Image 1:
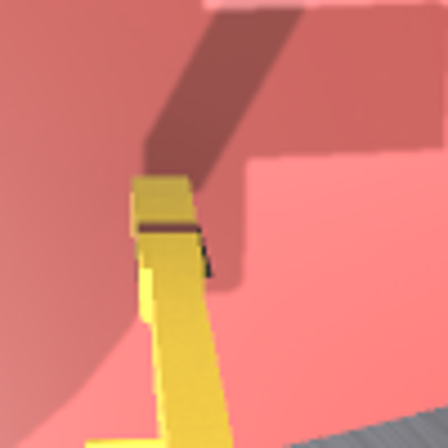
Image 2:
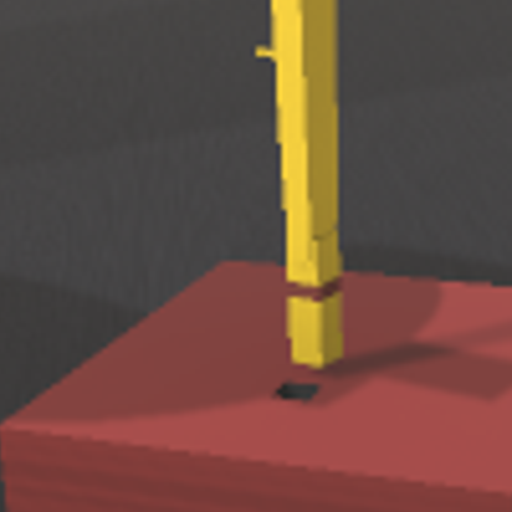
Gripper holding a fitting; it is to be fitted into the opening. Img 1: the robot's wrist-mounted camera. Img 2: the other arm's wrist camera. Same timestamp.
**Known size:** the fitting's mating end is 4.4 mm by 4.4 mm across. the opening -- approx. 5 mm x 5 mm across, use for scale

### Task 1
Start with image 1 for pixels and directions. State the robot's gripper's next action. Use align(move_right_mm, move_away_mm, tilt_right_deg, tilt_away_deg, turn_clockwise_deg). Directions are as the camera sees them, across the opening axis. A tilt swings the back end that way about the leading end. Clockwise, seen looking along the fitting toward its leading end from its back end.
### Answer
align(0.6, 6.1, 0, 0, -13)

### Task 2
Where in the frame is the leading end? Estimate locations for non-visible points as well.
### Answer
(160, 200)

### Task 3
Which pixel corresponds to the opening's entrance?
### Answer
(175, 257)

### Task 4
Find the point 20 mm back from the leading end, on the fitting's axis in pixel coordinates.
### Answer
(177, 323)

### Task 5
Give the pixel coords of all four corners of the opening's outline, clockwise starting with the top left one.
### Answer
(137, 237), (199, 223), (213, 276), (152, 290)

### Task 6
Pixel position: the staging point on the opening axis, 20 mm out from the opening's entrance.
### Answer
(194, 383)

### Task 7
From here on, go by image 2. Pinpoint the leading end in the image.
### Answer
(317, 358)

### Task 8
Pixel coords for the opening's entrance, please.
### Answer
(297, 391)

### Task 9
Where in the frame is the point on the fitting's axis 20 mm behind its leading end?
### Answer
(310, 196)

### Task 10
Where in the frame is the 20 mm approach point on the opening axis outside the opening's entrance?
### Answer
(290, 227)

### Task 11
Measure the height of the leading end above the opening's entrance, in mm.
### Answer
2

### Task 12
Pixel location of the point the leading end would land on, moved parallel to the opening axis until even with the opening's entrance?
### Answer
(317, 373)

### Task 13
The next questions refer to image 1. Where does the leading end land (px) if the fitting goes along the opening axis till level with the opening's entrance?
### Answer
(158, 190)

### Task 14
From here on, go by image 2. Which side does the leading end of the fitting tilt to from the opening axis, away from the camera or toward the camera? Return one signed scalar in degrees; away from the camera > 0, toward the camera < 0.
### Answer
0

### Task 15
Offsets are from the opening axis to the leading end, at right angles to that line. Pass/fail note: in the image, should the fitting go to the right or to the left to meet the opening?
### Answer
To the left

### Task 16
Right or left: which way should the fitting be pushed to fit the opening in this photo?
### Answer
It should be pushed to the left.
